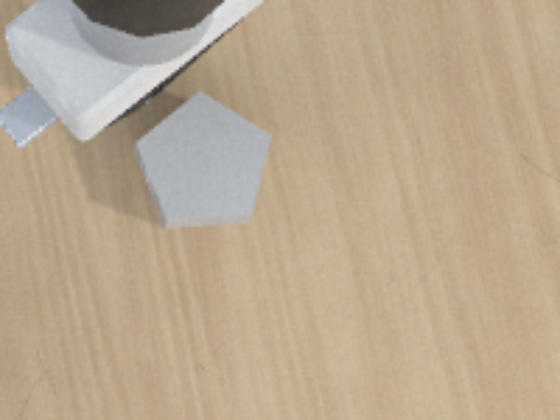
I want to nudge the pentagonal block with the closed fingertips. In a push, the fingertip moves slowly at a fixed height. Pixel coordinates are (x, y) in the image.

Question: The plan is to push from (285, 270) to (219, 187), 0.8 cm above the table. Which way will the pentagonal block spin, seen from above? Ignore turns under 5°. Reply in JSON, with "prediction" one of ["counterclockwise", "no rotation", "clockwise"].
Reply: {"prediction": "no rotation"}
